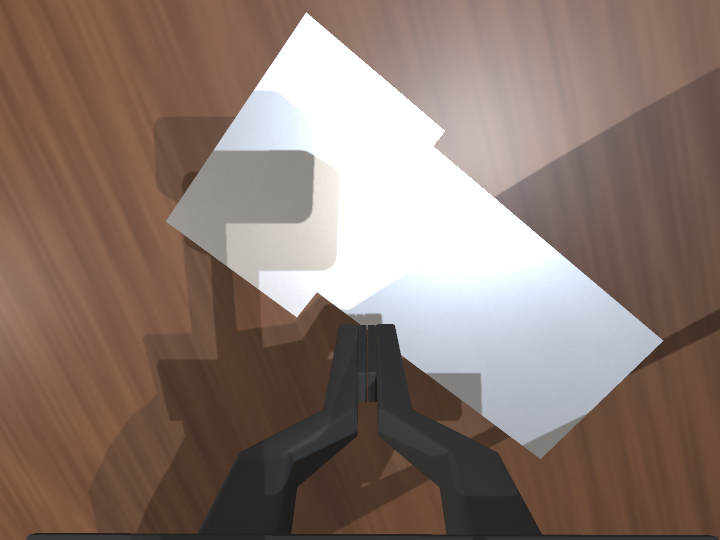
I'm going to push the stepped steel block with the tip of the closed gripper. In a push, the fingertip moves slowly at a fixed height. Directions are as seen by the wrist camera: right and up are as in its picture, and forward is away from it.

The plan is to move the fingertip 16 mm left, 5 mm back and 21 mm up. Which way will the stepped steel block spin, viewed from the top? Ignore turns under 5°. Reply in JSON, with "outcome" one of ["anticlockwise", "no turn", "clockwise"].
{"outcome": "clockwise"}
